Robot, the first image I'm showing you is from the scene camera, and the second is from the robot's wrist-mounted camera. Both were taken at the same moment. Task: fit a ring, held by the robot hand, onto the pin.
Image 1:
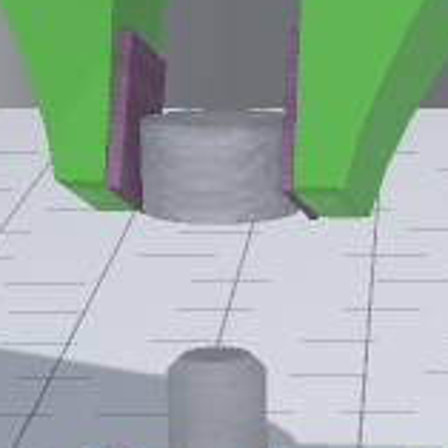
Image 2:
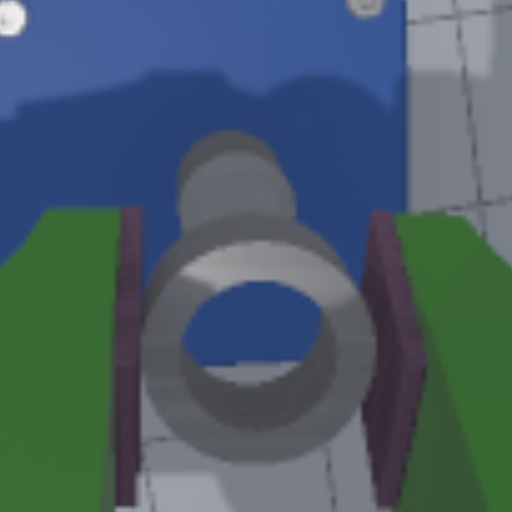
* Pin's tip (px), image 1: [216, 354]
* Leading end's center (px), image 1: [222, 210]
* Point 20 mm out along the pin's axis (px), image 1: [212, 208]
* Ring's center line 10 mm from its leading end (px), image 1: [220, 137]
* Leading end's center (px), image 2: [249, 316]
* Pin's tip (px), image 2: [238, 213]
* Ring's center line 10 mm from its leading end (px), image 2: [257, 348]
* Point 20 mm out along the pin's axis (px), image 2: [250, 258]
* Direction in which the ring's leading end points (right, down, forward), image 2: [-0.02, -0.29, 0.96]
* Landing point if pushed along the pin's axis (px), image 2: [238, 267]
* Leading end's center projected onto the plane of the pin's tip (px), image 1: [226, 344]

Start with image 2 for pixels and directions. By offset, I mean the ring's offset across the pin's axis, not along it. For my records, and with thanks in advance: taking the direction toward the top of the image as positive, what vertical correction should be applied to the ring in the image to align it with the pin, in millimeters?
+6.3 mm

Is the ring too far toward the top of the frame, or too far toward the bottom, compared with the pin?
Too far toward the bottom

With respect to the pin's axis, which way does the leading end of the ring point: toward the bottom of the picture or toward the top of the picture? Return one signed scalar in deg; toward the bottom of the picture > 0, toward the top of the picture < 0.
0

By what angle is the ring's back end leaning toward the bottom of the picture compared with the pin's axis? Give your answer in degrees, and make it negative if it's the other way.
0

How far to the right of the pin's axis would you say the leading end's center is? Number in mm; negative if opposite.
0.1

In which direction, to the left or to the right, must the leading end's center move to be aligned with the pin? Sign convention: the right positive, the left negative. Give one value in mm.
-0.1

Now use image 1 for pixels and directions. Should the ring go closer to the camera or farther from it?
Closer

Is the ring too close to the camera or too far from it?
Too far
